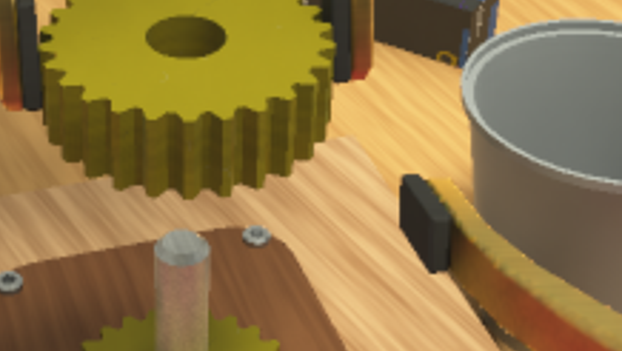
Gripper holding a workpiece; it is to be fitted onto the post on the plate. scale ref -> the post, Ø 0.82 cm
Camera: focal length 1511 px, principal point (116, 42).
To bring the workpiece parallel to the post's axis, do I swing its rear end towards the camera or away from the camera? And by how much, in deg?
0°
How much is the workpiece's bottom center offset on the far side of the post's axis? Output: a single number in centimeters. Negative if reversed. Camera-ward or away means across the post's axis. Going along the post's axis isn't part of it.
-0.5
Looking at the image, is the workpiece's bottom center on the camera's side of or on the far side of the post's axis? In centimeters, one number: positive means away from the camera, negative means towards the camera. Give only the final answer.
-0.5
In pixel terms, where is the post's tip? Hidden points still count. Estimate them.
(181, 241)
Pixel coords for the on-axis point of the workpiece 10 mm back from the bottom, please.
(186, 49)
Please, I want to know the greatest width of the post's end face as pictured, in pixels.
38 px
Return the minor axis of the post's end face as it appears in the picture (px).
25 px
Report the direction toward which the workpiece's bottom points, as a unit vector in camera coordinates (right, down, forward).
[0.02, 0.85, 0.53]
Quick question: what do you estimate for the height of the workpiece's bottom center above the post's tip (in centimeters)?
2.7 cm
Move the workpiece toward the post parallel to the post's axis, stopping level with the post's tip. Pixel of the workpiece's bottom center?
(185, 263)
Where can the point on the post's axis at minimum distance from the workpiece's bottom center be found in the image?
(182, 91)
